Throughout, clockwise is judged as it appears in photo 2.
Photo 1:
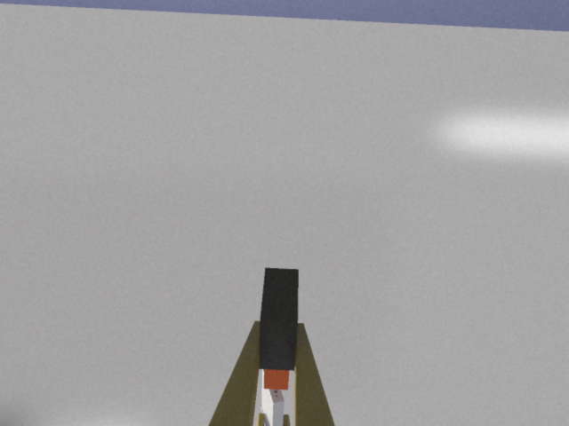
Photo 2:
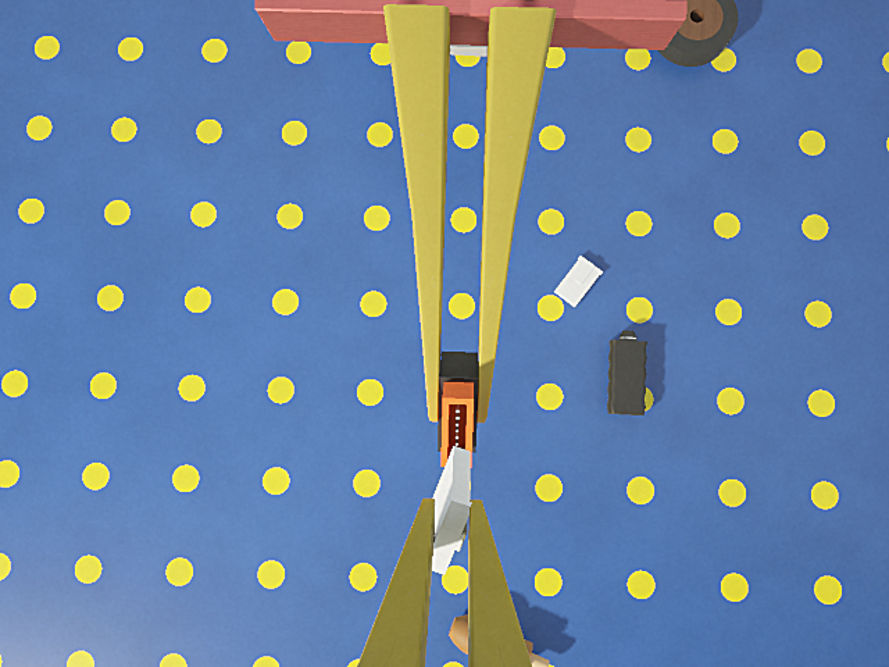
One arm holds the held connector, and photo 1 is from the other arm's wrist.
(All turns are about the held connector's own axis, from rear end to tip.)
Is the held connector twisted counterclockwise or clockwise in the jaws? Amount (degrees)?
clockwise, 18.4°
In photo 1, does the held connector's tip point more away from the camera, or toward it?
toward
